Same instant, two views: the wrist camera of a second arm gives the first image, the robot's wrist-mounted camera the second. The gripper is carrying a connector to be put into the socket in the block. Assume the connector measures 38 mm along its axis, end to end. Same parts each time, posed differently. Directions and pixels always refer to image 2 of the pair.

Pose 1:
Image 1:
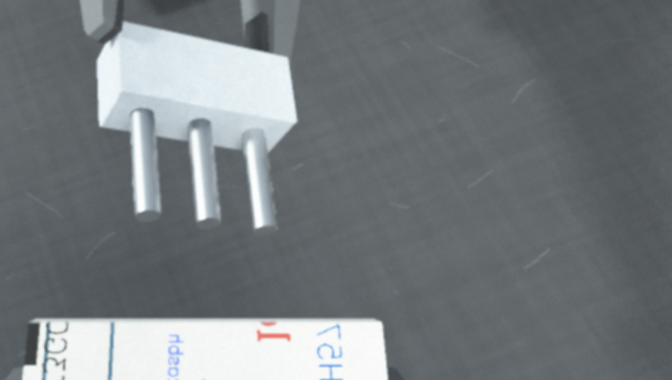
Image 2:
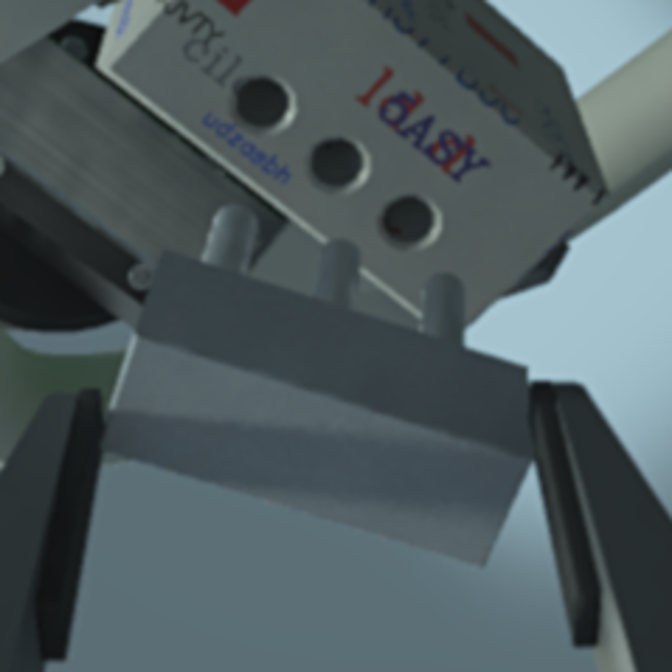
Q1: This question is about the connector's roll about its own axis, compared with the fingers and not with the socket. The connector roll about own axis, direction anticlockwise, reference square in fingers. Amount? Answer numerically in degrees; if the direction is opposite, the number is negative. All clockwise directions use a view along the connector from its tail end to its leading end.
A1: -19

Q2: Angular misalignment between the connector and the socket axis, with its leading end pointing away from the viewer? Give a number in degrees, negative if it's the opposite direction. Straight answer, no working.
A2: 2

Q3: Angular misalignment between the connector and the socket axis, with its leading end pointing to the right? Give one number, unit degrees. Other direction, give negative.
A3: 5

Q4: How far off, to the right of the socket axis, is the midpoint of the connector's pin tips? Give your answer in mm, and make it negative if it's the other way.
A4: -0.1

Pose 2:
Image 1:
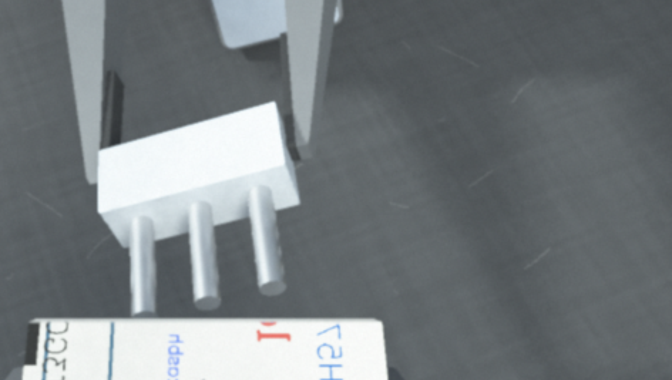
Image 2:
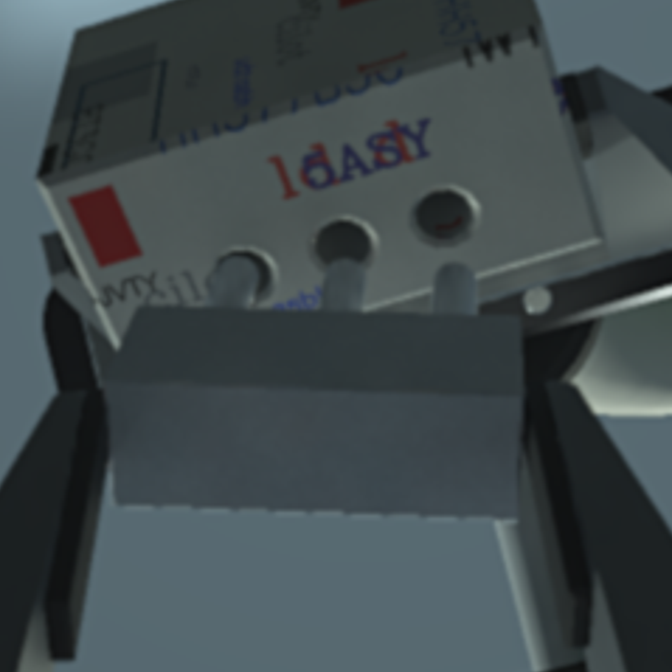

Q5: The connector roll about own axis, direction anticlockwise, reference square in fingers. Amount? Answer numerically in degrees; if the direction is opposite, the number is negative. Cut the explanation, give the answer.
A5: 0

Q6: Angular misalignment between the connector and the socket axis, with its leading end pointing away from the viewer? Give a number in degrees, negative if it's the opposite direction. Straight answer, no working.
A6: 8

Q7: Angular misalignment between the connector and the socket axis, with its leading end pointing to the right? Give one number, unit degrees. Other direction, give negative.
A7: 6

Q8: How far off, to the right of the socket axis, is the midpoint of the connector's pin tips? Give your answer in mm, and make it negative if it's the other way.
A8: 0.1

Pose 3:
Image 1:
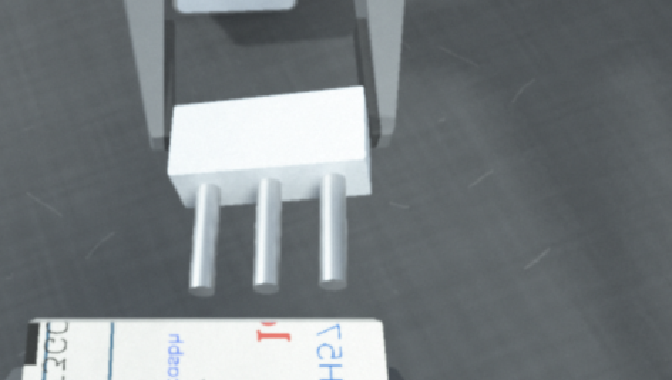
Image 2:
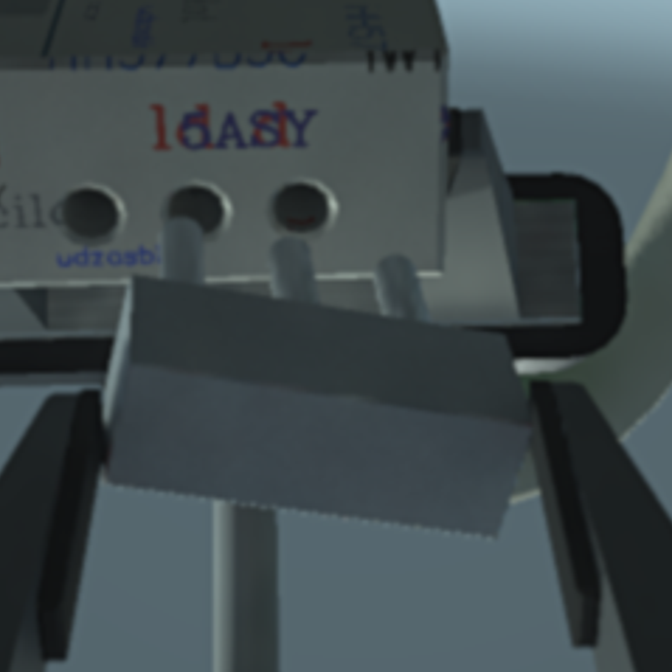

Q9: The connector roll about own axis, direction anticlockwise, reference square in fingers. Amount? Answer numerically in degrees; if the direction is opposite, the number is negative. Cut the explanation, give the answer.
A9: -14

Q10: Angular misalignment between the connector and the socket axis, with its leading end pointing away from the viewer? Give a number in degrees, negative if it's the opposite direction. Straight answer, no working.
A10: 1

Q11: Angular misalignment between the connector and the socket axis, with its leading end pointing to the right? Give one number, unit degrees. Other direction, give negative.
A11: -4

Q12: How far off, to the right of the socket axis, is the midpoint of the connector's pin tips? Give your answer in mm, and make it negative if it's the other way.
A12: 10.5

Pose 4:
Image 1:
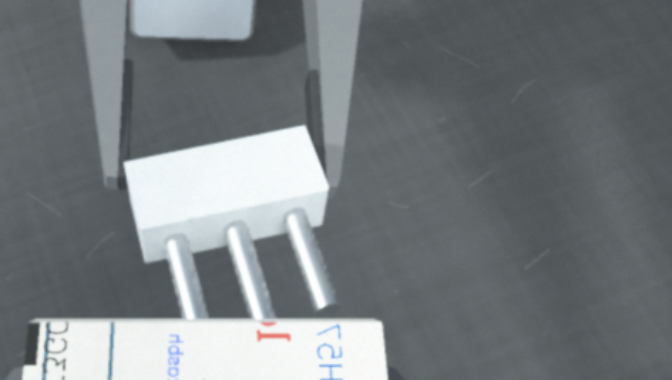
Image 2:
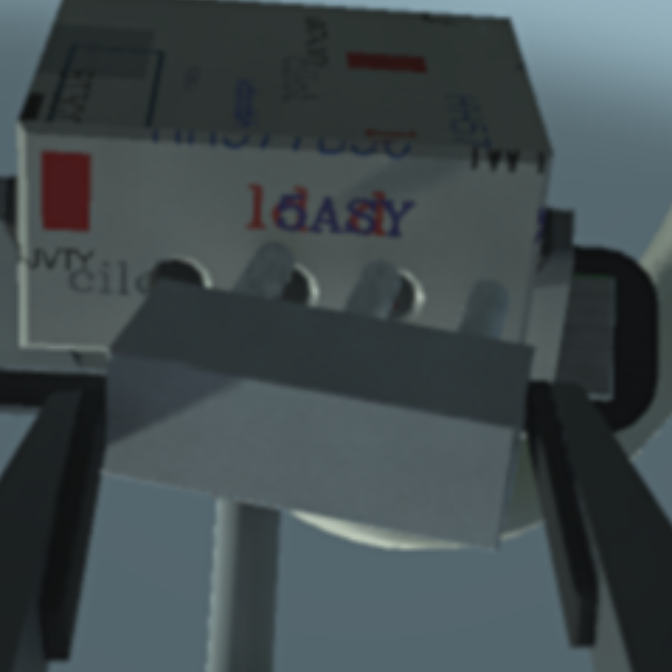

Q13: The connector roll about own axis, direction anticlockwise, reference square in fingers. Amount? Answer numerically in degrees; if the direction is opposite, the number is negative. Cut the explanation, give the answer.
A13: -6

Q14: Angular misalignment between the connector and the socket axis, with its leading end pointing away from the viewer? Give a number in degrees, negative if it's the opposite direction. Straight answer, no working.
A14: 6

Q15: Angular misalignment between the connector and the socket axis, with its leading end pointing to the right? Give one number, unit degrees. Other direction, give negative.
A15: 13

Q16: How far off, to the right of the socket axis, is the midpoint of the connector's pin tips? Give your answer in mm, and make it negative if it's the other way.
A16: 11.0

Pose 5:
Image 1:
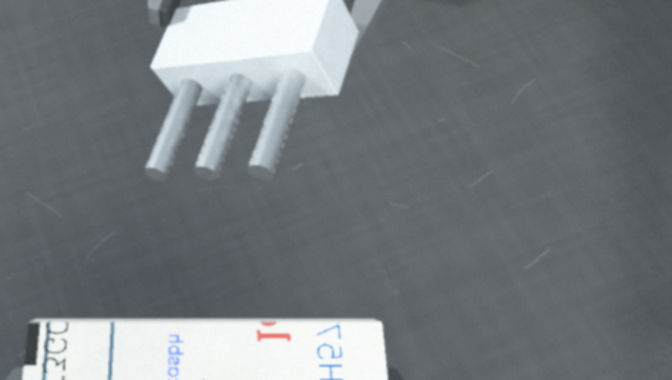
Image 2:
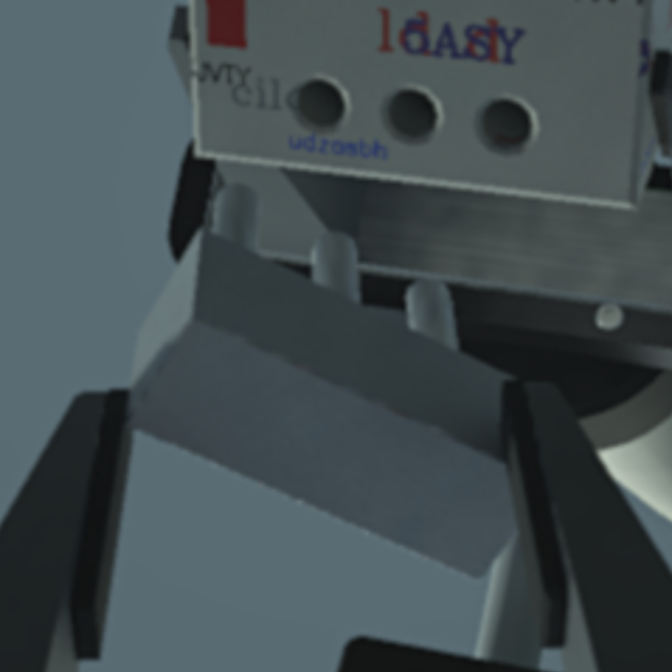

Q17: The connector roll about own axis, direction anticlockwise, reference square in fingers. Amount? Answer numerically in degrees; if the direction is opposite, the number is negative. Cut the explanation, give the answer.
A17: -30

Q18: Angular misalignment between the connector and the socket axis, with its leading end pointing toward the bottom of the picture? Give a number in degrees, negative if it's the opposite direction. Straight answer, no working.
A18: -3

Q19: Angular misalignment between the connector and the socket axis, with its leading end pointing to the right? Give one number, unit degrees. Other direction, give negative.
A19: -18

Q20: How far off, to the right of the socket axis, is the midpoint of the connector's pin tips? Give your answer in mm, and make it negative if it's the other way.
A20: -0.3
